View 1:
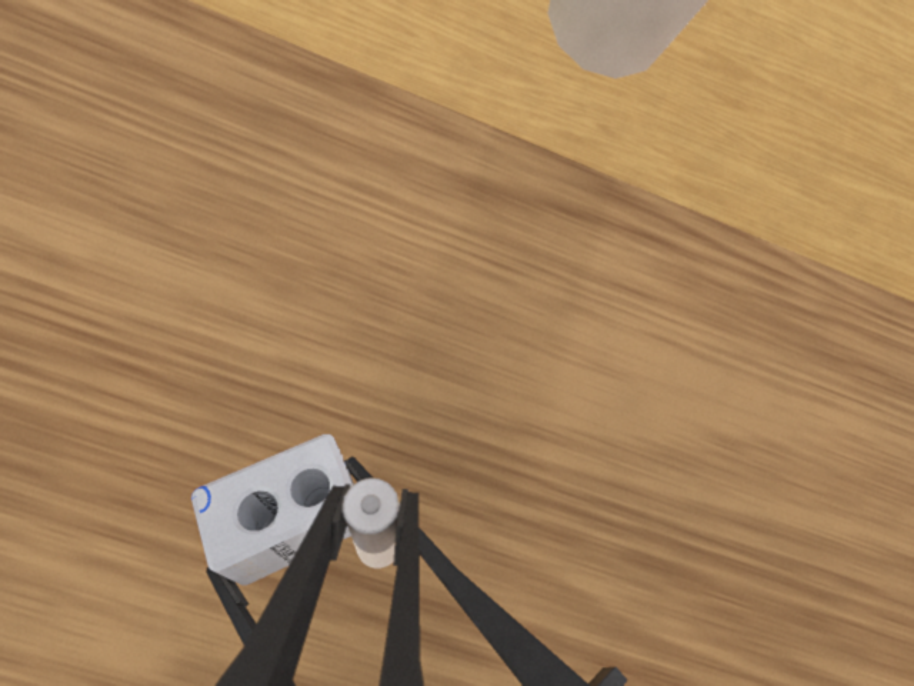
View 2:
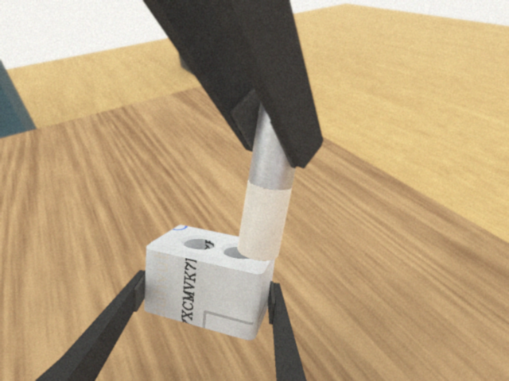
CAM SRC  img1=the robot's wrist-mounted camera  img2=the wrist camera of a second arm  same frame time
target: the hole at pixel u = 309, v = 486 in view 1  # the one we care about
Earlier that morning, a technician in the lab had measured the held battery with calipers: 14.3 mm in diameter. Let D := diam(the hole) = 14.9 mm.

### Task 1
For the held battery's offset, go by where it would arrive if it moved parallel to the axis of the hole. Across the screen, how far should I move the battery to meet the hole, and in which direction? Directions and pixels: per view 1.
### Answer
30 mm to the left

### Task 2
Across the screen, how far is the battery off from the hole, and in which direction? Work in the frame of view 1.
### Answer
30 mm to the right

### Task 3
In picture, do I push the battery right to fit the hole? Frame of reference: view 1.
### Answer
No

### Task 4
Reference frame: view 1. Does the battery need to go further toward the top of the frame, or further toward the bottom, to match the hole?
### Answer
Further toward the top

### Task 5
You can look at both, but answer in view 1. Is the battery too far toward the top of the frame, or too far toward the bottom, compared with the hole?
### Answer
Too far toward the bottom

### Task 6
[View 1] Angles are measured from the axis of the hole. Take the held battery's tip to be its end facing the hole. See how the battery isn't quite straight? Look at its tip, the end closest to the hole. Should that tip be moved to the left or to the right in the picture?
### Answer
Right
